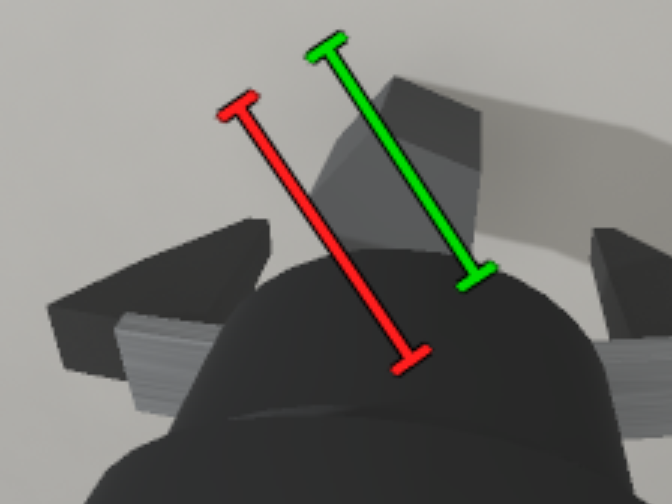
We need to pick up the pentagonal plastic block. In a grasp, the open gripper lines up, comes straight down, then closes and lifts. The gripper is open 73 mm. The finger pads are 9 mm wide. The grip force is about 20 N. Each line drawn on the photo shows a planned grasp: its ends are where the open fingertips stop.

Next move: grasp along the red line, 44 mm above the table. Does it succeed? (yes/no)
no
